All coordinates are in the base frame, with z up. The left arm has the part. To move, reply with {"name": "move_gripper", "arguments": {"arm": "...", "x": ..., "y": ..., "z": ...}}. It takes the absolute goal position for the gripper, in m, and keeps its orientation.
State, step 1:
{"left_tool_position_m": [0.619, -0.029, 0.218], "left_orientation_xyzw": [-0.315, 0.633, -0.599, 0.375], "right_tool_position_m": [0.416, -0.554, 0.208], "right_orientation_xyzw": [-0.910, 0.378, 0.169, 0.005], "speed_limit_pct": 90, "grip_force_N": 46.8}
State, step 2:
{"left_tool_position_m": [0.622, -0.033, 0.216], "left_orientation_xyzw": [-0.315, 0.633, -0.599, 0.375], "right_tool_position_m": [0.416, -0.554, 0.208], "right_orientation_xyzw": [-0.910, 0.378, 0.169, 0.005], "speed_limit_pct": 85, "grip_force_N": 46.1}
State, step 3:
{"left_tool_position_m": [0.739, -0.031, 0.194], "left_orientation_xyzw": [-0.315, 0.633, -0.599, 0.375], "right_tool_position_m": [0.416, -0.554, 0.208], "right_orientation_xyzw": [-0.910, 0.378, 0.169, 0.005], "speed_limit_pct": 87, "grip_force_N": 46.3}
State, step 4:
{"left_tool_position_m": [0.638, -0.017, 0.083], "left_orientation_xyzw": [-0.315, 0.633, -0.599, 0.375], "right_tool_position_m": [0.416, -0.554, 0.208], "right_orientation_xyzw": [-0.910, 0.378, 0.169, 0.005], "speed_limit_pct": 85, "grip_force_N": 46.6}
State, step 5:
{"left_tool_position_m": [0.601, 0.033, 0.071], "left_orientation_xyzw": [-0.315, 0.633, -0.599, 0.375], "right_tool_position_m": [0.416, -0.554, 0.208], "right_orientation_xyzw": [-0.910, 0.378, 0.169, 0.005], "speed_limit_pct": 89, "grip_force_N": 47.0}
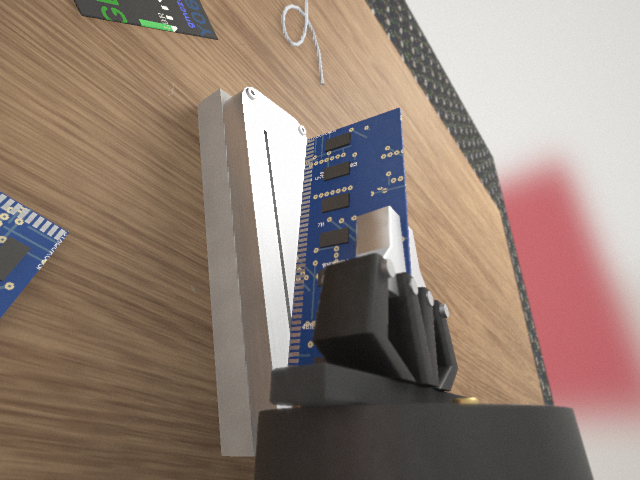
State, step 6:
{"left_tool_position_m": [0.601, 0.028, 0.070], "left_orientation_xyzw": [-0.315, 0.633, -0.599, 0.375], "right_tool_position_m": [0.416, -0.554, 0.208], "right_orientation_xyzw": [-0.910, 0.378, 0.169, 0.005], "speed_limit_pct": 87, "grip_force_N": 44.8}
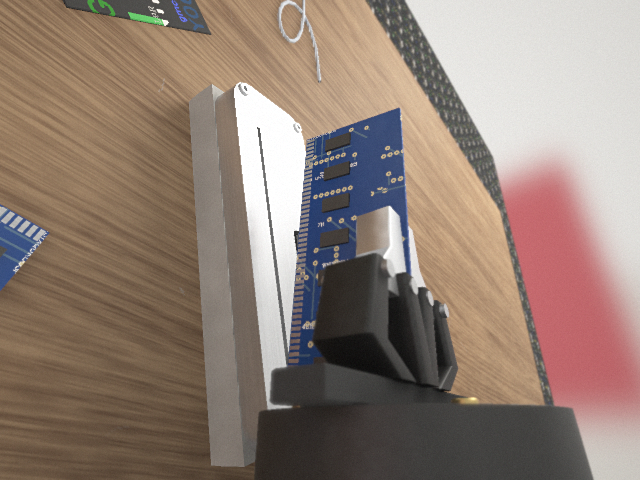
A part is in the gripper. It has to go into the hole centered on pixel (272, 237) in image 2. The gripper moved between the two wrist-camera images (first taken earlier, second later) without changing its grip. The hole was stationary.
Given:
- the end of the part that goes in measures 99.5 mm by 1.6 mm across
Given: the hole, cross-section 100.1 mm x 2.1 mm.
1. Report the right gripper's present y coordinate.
-0.554 m
